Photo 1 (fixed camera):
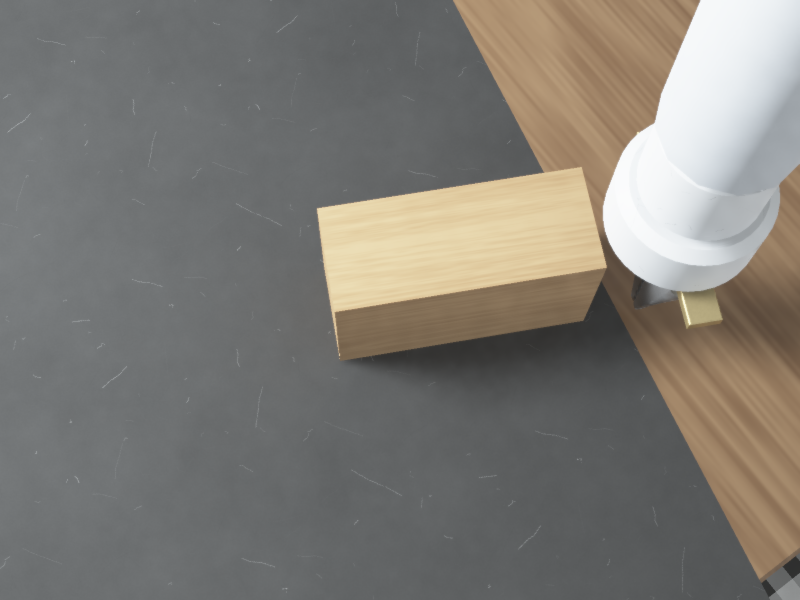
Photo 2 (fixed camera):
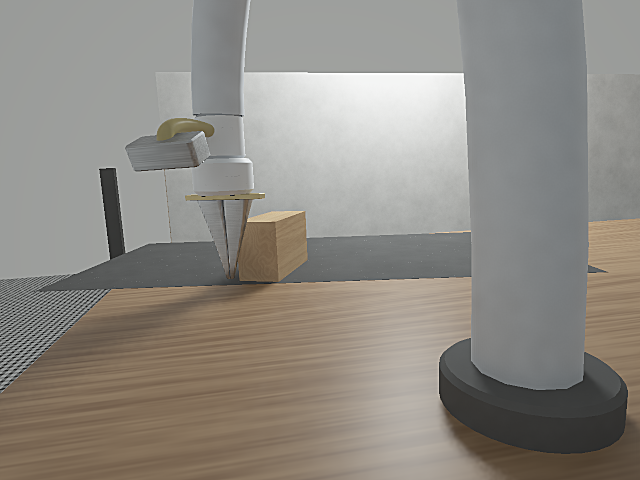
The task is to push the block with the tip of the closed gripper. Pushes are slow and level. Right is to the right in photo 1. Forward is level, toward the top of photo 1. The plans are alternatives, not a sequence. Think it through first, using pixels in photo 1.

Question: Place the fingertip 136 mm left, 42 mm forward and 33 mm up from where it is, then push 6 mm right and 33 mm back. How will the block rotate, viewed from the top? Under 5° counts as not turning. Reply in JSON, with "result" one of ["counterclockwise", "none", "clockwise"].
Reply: Center of mass: [456, 267]
Path: [360, 194] to [372, 259]
Looking along the push, its line passes 39 mm right of the center of mass.
Pushing on the right turns it counterclockwise.
Answer: {"result": "counterclockwise"}

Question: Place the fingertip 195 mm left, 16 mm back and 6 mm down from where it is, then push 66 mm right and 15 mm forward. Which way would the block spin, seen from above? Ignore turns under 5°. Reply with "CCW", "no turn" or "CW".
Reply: Center of mass: [456, 267]
Path: [240, 333] to [375, 306]
The line of the push goes through the center of mass.
That leaves almost no lever to turn it.
Answer: no turn

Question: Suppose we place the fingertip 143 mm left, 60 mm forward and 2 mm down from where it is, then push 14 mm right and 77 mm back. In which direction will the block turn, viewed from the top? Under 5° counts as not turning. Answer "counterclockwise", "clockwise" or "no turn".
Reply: Center of mass: [456, 267]
Path: [349, 190] to [374, 333]
Looking along the push, its line passes 43 mm right of the center of mass.
Pushing on the right turns it counterclockwise.
Answer: counterclockwise
